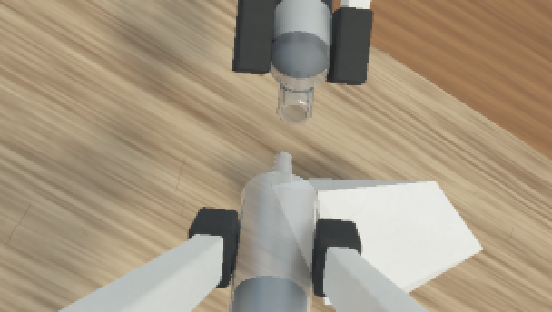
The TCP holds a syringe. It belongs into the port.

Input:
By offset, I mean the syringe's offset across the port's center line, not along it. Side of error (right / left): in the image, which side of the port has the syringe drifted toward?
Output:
Left
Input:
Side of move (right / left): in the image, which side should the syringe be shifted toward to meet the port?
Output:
Right
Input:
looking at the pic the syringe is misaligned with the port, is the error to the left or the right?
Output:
to the left
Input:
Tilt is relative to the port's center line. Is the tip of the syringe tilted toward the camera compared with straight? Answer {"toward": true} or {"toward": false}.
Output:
{"toward": false}
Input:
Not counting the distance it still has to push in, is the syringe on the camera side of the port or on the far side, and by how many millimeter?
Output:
On the far side, 1.2 mm.
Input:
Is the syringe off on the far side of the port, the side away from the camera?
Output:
Yes
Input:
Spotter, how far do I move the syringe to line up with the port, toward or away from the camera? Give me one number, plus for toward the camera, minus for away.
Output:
+1.2 mm
